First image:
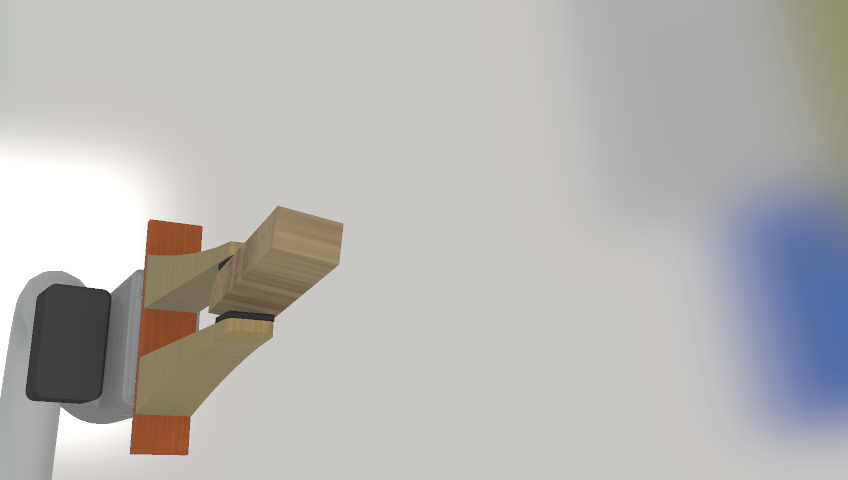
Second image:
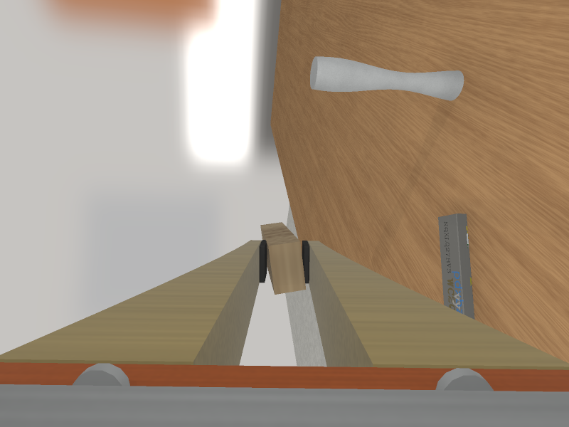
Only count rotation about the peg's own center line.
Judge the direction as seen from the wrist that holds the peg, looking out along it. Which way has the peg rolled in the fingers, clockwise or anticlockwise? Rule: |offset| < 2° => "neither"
Anticlockwise
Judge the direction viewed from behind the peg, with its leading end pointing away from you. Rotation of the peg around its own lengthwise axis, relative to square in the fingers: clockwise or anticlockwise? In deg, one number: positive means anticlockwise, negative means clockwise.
+8
